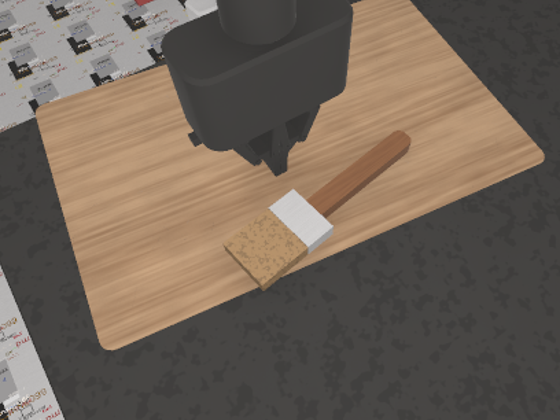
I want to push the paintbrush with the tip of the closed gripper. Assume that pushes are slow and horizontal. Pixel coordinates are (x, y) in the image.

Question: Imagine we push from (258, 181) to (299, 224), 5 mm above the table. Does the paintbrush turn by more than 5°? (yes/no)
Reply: yes
